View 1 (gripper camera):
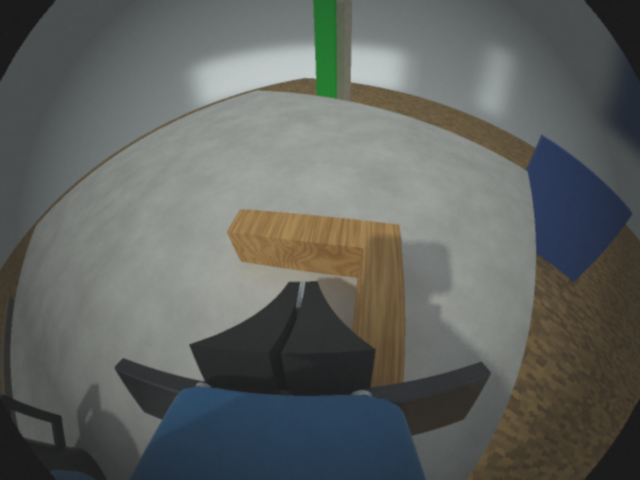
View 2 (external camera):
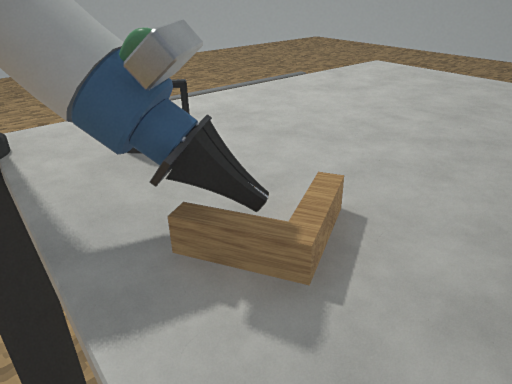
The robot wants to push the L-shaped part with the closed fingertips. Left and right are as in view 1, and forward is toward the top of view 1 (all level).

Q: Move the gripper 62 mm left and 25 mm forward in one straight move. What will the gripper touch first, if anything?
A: Nothing
